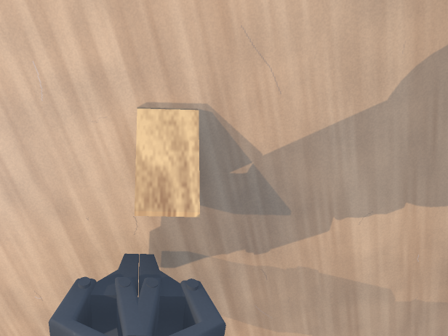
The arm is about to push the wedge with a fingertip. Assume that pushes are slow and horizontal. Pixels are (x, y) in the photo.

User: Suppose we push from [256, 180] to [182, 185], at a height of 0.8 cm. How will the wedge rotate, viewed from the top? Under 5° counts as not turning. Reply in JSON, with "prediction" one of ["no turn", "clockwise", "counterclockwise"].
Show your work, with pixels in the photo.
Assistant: In the photo, it goes mostly left.
The center of mass is at [165, 168].
The push's line passes below the center of mass.
Pushing left, below the center of mass, turns it clockwise.
Answer: {"prediction": "clockwise"}
